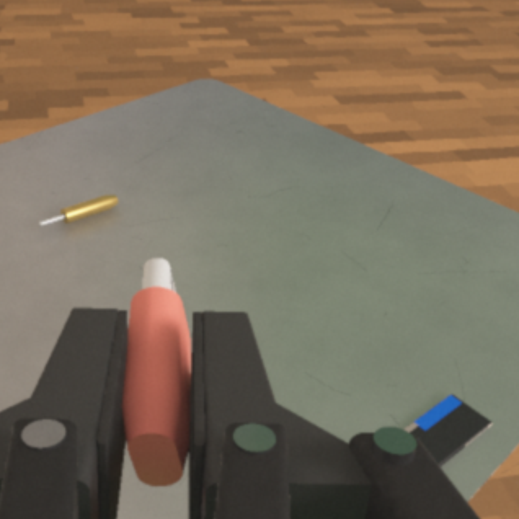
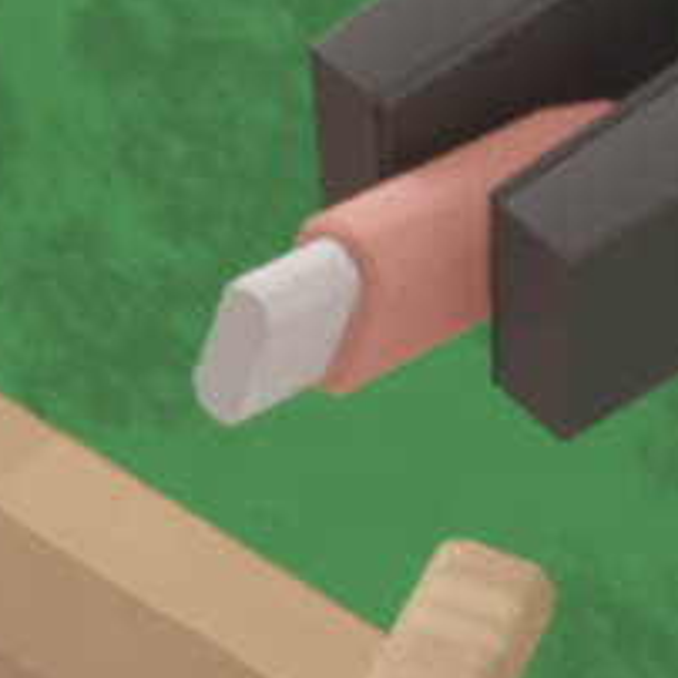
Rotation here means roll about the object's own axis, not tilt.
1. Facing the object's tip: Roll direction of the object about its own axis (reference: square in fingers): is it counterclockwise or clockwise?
clockwise
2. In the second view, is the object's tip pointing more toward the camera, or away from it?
toward
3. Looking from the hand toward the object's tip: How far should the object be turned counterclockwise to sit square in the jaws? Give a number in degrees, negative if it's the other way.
-11
